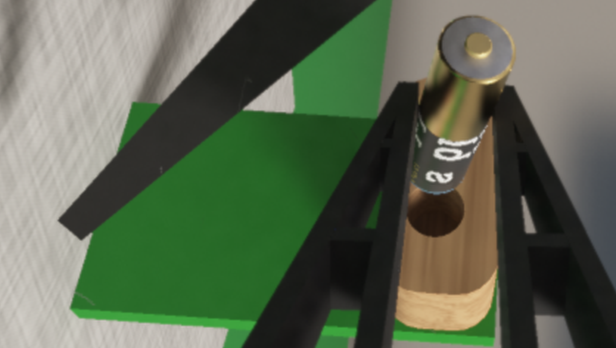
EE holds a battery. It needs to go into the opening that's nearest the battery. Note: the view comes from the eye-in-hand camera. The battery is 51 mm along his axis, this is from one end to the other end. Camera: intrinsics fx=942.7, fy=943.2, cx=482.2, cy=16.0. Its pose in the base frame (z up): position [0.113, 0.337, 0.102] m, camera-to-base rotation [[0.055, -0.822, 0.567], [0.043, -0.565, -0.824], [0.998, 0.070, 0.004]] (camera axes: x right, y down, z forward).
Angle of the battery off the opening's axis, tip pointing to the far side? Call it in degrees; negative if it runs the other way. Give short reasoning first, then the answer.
Tip at [434, 164]
50 mm back along its center line: [477, 47]
If it were straight, that would be at [435, 41]
The difference has a component of 3.8 px to the near side
At about 4.72 px/mm, that's 3.8 / 4.72 = 0.8 mm
Its rear end leans asin(0.8 / 50) = 1° that way, so its tip points to the far side
Final answer: 1

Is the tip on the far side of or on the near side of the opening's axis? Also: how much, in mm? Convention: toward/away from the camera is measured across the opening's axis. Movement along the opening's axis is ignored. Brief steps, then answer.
Tip at [434, 164], opening at [435, 209]
Gap along the axis ≈ 31.4 mm
Pushed straight in, it lands at [434, 219]
Its miss has a component of 9.9 px to the near side
Scale that way ≈ 3.77 px/mm
Offset = 9.9 / 3.77 = 2.6 mm
Final answer: near side, 2.6 mm

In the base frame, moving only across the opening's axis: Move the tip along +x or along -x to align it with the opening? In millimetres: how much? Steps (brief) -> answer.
Move right ≈ 0.1 mm, along [0.08, 0.00, 1.00]
Move to the far side ≈ 2.6 mm, along [1.00, 0.00, -0.08]
x: 0.1 × 0.08 + 2.6 × 1.0 = 2.6 mm
Final answer: +x, 2.6 mm

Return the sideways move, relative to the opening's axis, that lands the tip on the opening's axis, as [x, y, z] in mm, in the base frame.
[2.6, 0.0, -0.1]

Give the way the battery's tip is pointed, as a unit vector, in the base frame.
[0.00, -0.99, -0.15]

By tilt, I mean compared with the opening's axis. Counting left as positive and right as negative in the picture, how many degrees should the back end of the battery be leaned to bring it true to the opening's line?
9°

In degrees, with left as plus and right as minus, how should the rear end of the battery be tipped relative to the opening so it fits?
+9°

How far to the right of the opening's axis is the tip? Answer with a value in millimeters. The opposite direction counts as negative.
-0.1

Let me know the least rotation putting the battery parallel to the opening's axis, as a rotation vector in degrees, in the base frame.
[-9, 0, 0]
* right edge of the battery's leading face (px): [466, 166]
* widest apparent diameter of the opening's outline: 59 px
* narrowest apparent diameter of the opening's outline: 55 px
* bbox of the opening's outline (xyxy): [405, 182, 464, 237]
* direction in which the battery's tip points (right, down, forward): [-0.19, 0.54, 0.82]
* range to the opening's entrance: 24.2 cm
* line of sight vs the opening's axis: 23°
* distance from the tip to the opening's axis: 2.6 mm
